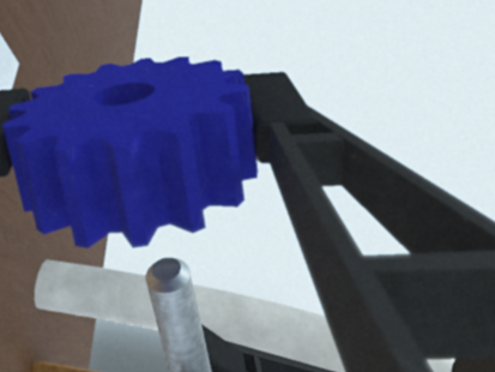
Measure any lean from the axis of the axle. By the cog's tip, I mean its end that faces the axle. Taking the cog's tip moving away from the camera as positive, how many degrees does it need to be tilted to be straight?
5.1°
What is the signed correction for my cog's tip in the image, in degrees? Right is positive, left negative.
2.7°
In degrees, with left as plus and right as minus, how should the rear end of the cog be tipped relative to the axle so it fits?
+2.7°
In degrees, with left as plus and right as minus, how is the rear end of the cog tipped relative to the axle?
-2.7°
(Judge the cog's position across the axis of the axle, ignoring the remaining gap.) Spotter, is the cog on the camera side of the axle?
Yes
